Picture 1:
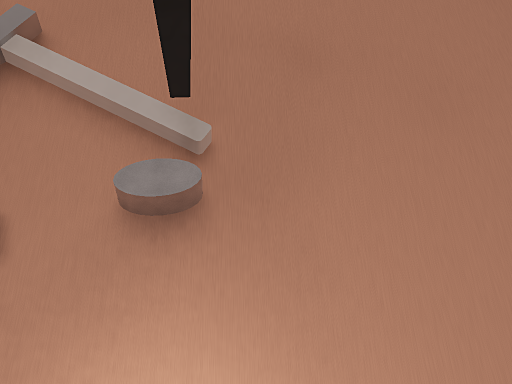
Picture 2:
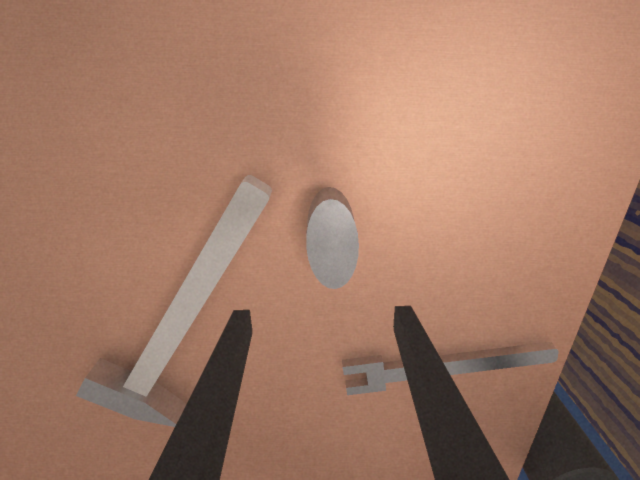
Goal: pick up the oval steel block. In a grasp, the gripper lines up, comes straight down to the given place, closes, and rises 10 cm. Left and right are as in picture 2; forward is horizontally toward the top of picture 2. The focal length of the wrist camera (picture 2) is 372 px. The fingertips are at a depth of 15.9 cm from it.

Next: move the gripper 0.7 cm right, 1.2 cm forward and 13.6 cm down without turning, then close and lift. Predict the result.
It slips out of the fingers as they lift.
